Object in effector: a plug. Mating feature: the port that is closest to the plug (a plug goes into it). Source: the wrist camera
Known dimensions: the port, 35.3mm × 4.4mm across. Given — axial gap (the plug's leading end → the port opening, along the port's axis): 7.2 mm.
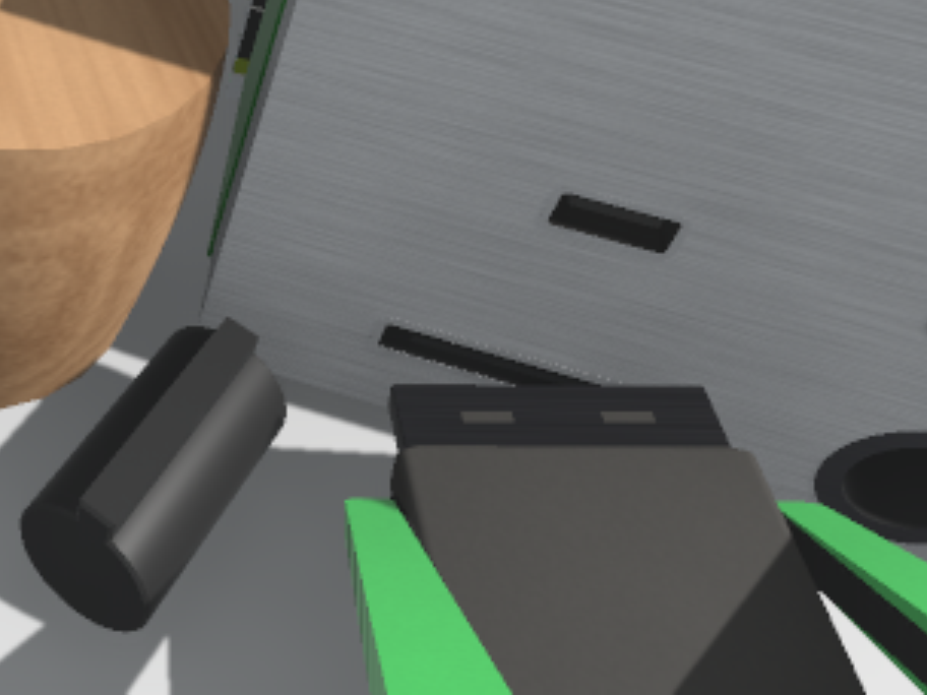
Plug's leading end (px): (542, 394)
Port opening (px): (526, 375)
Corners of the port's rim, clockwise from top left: (386, 323), (683, 408), (667, 429), (377, 345)
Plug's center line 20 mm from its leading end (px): (599, 562)
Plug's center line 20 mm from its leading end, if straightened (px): (552, 554)
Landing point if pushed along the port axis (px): (540, 344)
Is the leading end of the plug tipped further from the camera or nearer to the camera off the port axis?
Nearer
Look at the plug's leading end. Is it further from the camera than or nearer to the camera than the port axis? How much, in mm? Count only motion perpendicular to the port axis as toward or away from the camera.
5.8 mm nearer
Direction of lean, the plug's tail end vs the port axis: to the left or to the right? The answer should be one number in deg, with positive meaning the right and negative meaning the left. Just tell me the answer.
13
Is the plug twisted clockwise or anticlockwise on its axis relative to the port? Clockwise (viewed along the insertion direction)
Anticlockwise
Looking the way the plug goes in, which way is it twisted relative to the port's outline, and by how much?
Counterclockwise, 9°
